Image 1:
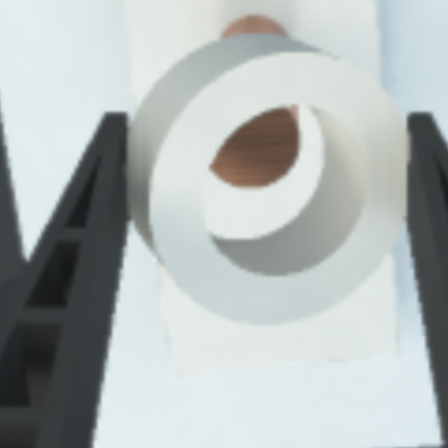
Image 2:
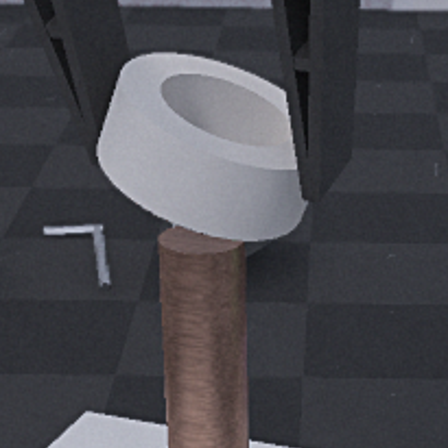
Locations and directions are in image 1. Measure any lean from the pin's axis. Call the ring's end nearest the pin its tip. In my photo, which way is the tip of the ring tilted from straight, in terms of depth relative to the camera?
Away from the camera
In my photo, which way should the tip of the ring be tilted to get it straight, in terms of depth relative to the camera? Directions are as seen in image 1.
Toward the camera
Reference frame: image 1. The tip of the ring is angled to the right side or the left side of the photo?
It is angled to the left side.
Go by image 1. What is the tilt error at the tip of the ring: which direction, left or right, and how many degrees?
Left, 21°
